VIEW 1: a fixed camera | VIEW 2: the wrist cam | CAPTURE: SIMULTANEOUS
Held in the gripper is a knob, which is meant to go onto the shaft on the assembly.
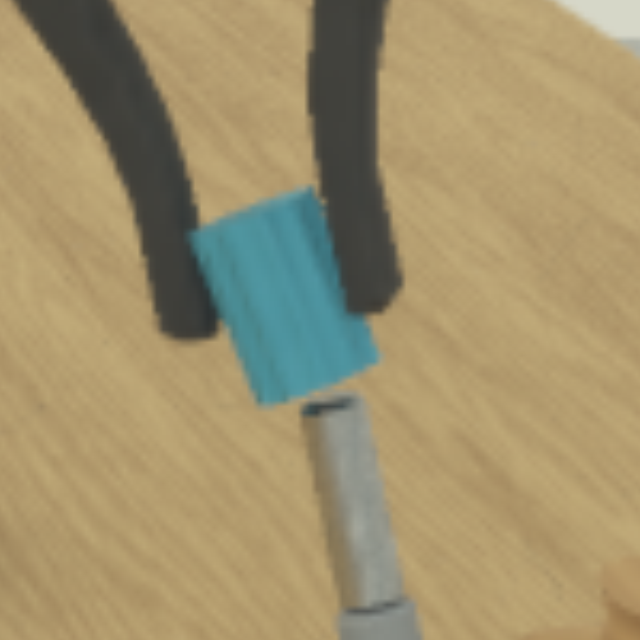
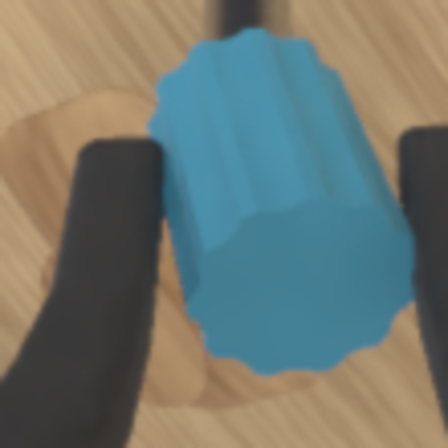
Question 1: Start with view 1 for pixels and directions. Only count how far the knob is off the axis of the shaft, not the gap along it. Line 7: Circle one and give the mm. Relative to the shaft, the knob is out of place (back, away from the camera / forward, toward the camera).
Forward, toward the camera, 1.9 mm

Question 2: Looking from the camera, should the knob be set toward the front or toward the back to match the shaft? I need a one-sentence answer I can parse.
It should be set toward the back.

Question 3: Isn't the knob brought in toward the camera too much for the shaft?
Yes

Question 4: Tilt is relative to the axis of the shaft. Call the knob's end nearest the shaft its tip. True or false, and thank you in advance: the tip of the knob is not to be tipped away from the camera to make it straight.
False

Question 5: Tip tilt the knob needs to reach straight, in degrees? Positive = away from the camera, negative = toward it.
+3°

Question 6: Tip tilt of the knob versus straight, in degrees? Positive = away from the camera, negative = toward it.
-3°

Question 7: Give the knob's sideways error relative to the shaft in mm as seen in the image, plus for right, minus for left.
-0.8 mm

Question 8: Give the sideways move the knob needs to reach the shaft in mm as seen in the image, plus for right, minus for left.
+0.8 mm

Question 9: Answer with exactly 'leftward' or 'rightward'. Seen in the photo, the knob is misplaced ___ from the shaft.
leftward

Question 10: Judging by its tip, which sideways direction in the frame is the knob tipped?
Right
